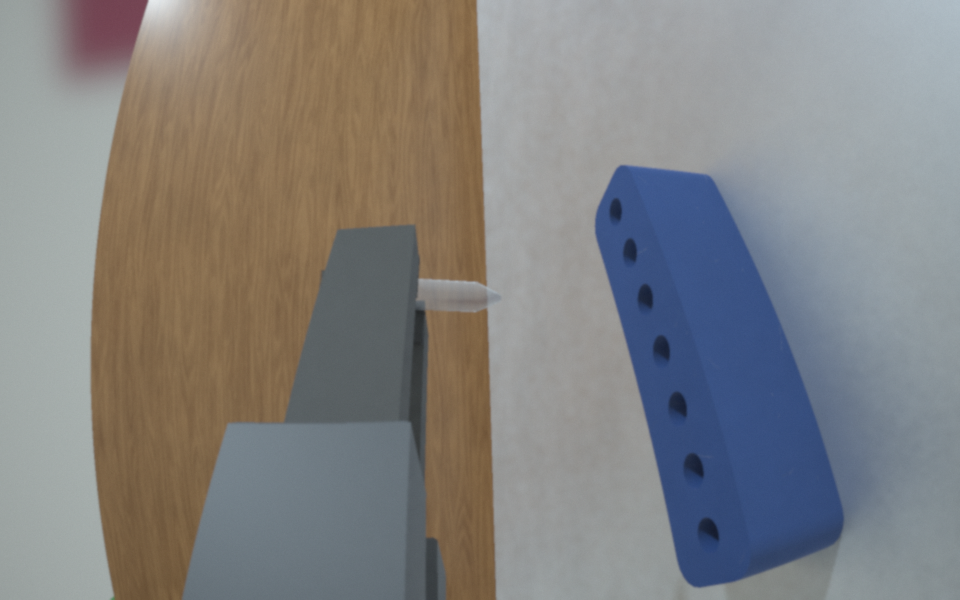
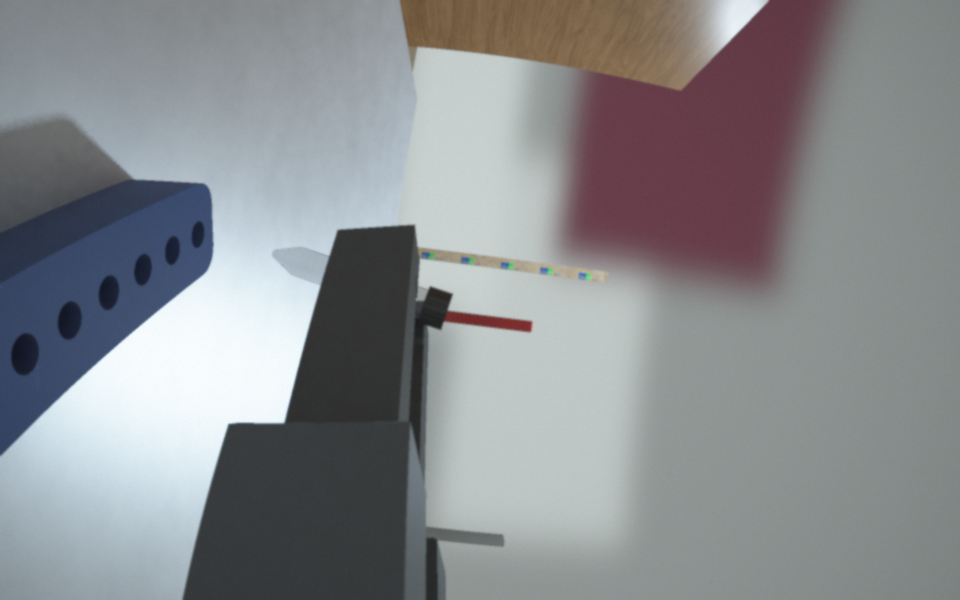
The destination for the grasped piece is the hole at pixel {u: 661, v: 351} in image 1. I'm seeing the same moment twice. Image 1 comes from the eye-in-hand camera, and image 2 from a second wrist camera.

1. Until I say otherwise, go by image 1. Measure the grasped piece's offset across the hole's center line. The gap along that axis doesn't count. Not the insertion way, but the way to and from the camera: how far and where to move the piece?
18.3 mm closer to the camera

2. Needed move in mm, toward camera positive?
18.3 mm

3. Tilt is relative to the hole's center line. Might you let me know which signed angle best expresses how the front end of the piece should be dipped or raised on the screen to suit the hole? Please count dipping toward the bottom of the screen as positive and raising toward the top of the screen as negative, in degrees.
-2°

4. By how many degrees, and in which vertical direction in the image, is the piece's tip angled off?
2° down

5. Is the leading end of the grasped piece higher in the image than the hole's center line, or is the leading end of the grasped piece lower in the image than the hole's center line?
higher

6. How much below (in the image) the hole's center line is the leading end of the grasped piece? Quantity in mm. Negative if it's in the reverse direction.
-16.4

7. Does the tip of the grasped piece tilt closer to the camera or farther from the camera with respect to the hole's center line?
farther

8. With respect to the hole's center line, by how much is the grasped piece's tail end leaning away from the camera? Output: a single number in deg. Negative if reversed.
-11
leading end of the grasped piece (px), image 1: (499, 298)
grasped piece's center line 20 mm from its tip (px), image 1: (433, 295)
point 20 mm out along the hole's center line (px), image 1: (597, 355)
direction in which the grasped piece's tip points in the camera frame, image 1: [0.93, 0.04, 0.37]
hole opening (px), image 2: (109, 292)
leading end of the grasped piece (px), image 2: (273, 253)
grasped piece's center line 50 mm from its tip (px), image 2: (443, 310)
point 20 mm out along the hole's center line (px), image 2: (166, 302)
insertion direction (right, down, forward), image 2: [-0.99, -0.13, -0.04]
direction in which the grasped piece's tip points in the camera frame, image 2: [-0.95, -0.32, -0.05]
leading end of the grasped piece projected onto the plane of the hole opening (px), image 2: (151, 239)
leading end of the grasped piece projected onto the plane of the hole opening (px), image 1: (630, 297)

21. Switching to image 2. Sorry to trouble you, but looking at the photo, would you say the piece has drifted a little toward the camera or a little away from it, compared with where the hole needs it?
away

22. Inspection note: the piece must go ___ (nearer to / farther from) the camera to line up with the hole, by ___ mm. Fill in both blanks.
Nearer to, 18.0 mm

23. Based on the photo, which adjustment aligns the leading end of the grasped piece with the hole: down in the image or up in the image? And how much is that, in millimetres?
down, 16.7 mm

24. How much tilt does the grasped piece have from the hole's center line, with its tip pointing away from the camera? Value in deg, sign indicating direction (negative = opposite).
-1
